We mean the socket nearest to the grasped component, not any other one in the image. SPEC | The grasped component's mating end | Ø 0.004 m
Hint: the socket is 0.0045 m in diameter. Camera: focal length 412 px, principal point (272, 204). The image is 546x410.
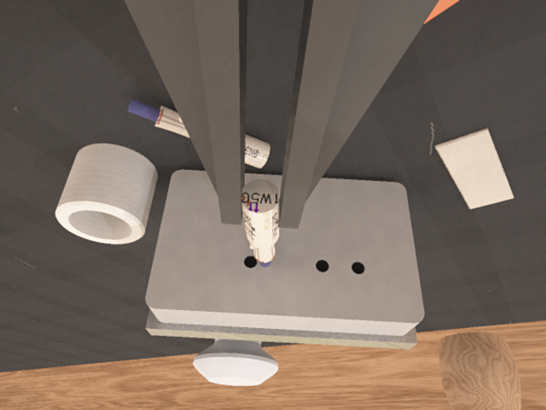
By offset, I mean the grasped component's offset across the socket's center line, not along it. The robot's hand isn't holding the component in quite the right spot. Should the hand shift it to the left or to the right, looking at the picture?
It should shift it to the left.

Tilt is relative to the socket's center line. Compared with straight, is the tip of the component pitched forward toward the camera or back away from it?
The tip is pitched back away from the camera.

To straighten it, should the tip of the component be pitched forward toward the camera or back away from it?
The tip should be pitched forward toward the camera.

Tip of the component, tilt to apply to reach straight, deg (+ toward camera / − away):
4°

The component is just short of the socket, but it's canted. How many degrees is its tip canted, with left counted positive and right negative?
-3°

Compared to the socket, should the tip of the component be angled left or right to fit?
Left.
